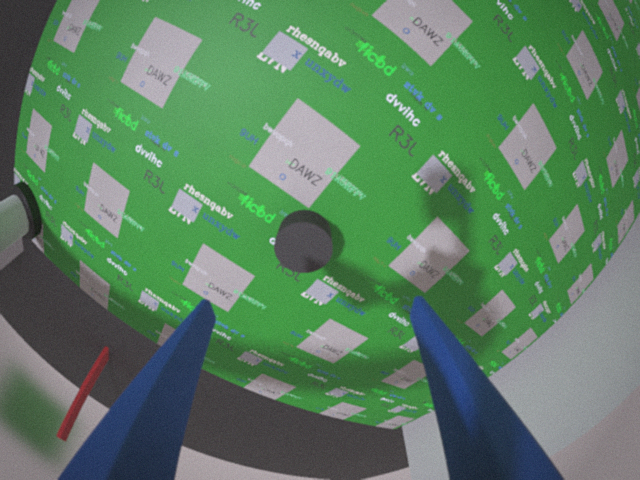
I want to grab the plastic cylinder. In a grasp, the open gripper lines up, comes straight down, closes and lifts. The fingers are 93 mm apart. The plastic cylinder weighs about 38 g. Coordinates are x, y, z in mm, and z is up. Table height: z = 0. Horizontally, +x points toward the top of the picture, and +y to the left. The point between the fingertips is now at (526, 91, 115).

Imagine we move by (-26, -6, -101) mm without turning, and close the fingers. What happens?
It's held firmly, and lifts cleanly.

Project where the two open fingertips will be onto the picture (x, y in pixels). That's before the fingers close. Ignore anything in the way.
(266, 249) and (377, 246)

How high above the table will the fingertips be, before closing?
15 mm
